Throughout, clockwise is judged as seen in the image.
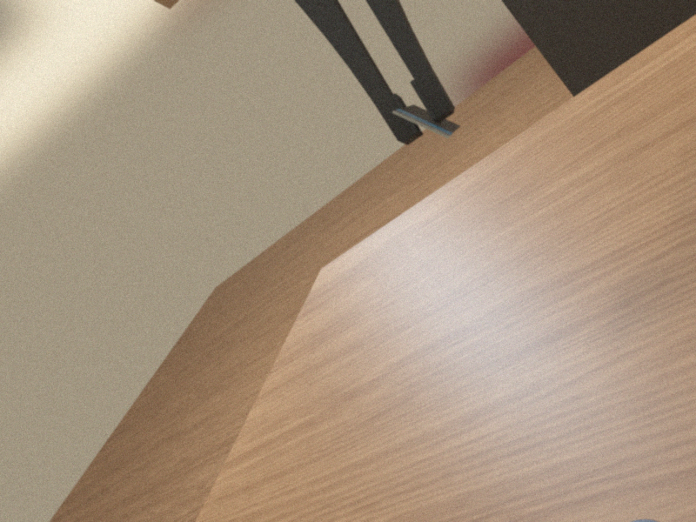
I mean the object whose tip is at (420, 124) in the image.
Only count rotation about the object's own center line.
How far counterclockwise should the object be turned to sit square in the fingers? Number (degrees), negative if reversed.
-31
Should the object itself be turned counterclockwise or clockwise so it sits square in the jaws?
clockwise
